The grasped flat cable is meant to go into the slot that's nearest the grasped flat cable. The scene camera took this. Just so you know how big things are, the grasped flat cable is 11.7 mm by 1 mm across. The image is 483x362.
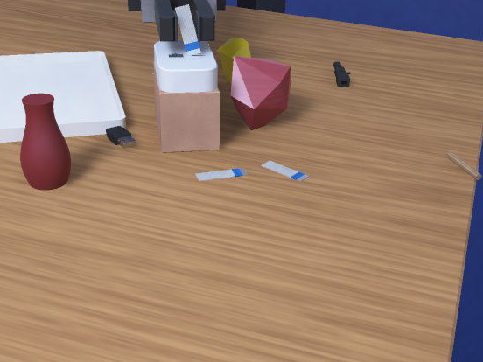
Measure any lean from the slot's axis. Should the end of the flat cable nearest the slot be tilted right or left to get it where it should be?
left
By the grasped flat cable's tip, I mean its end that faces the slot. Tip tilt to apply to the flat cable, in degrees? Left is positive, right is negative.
+14°
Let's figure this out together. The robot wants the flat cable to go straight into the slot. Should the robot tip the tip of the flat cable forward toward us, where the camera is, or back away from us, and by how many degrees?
Back away from us, 11 degrees.
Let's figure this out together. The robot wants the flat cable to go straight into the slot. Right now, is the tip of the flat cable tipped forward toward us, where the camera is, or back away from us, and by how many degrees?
Forward toward us, 11 degrees.
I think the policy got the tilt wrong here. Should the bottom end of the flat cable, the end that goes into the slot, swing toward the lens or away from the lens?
away
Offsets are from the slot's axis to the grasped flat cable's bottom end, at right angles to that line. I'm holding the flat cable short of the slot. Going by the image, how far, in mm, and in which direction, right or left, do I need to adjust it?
4 mm, right
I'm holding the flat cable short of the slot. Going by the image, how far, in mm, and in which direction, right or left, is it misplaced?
4 mm, left
